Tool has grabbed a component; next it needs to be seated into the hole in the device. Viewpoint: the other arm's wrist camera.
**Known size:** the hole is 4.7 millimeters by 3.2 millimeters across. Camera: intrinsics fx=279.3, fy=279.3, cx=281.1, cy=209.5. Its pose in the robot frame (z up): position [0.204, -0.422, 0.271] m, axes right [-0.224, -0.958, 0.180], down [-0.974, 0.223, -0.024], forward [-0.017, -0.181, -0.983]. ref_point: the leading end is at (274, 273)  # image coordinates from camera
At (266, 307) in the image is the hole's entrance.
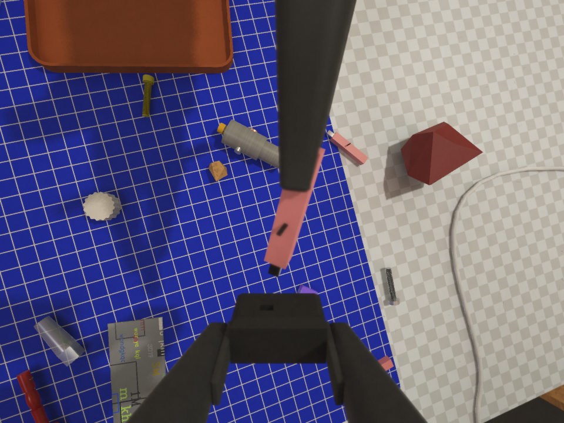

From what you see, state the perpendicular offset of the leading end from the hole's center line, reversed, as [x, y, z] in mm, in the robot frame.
[-1.9, 4.6, 9.5]

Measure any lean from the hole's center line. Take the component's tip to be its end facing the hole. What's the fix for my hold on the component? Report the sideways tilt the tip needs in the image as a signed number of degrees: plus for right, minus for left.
12.8°

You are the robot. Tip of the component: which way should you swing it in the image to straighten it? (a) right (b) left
a

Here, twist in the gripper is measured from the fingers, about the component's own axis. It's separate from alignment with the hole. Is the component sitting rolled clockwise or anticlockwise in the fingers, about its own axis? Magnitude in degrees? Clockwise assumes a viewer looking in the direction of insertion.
Can't tell exactly from this view: probably between 22.0 degrees clockwise and 11.0 degrees anticlockwise. A closer look or another angle would help.

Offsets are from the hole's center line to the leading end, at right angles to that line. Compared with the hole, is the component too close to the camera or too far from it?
Too far

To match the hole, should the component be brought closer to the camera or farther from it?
Closer

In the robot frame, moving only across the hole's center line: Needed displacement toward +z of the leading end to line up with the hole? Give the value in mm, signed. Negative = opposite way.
9.5

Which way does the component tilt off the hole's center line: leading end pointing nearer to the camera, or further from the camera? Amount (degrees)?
further, 12.9 degrees

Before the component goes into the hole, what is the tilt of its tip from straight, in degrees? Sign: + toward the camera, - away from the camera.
-12.9°

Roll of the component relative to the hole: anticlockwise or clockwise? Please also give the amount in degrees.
Can't tell exactly from this view: somewhere between 23.0 degrees clockwise and 10.0 degrees anticlockwise. I'd look again from closer, or from another side.

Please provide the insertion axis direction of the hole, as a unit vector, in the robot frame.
[-0.95, 0.17, -0.28]
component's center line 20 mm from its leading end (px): (286, 228)
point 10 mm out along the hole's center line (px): (266, 281)
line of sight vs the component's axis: 50.9 degrees
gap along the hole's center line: 7.4 mm
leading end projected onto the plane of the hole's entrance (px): (274, 291)
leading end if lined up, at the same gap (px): (266, 288)
